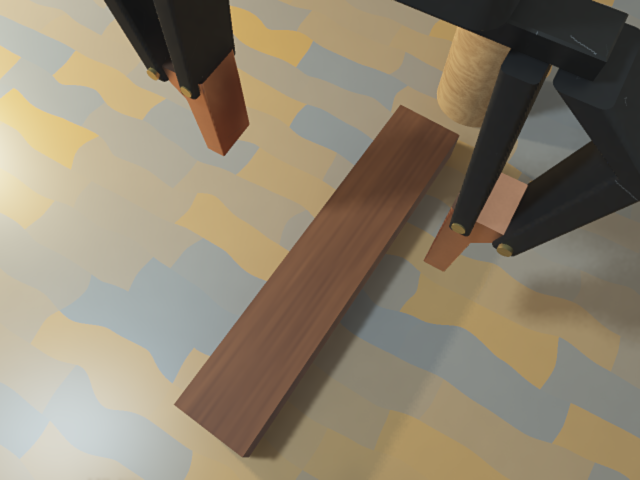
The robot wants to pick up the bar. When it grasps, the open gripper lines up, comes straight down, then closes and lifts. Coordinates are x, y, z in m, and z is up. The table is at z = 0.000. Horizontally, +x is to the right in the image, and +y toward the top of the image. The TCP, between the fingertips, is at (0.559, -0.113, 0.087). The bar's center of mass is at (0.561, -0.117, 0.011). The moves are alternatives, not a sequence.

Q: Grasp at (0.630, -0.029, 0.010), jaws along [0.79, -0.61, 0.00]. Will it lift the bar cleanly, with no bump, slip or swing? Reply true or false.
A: true

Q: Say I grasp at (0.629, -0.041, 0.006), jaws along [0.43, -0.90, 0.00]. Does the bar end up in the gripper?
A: No.

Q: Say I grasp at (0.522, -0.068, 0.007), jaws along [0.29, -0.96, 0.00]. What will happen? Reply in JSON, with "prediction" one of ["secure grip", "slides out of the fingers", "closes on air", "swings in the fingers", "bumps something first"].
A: {"prediction": "bumps something first"}

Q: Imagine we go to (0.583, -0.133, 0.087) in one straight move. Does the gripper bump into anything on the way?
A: No

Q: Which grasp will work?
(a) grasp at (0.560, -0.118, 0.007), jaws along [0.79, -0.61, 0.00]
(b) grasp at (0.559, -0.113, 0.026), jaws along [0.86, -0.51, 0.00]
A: (a)

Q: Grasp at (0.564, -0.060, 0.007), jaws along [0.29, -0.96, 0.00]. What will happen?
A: A finger hits the bar on the way in.

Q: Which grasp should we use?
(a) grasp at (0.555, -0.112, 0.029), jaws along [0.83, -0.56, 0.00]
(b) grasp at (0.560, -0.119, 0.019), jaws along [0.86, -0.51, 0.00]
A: (b)
